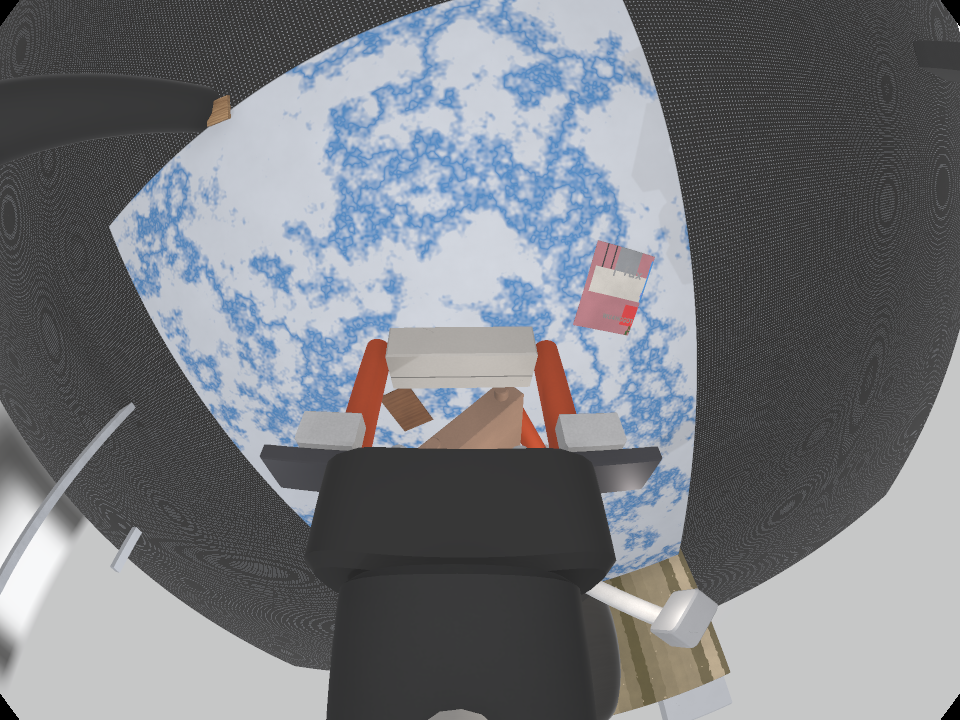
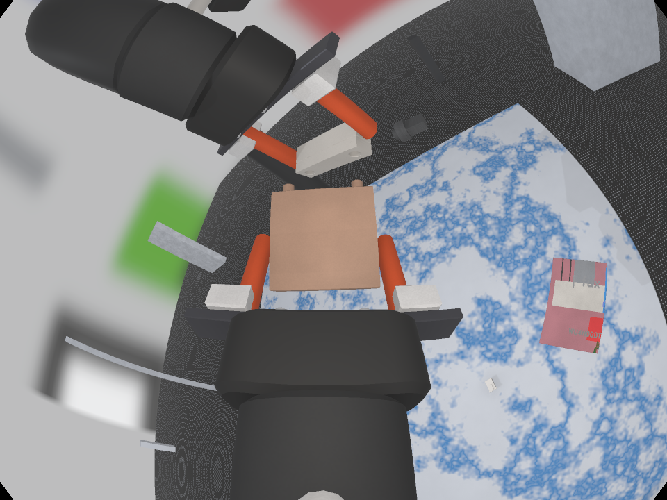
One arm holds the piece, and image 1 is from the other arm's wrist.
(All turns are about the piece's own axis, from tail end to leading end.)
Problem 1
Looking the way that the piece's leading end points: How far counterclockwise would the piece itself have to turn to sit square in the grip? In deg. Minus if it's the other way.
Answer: -5
